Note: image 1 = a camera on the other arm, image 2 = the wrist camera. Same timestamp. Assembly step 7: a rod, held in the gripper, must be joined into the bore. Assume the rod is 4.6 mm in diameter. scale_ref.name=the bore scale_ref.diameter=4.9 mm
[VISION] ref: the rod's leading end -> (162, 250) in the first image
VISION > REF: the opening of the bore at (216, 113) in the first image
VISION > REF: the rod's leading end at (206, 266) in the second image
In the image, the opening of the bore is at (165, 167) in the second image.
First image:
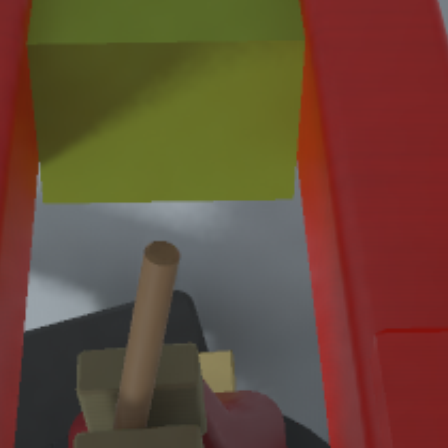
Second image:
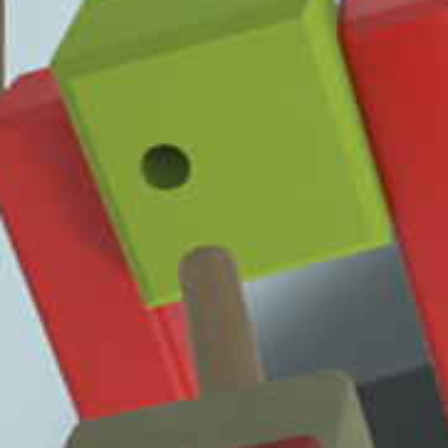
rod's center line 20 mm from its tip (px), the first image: (141, 363)
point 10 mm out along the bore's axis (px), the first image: (215, 175)
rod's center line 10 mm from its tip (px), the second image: (222, 342)
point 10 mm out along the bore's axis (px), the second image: (153, 214)
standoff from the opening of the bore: 24 mm
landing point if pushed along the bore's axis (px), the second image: (227, 142)
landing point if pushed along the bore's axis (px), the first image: (160, 109)

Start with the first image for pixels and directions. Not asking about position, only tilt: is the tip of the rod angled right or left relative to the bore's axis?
right

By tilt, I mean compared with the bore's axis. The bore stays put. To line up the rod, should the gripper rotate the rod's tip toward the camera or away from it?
Rotate the tip 8° toward the camera.

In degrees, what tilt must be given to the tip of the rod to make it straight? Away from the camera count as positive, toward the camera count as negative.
-8°

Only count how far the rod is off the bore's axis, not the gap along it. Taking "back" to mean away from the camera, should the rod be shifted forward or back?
forward

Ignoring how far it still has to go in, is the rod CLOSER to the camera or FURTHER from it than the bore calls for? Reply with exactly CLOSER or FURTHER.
FURTHER

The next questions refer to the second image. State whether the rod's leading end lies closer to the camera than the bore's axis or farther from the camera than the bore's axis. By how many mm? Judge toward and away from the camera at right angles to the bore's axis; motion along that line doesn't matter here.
4 mm closer

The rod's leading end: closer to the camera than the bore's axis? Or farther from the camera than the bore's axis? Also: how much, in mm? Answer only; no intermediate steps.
4 mm closer
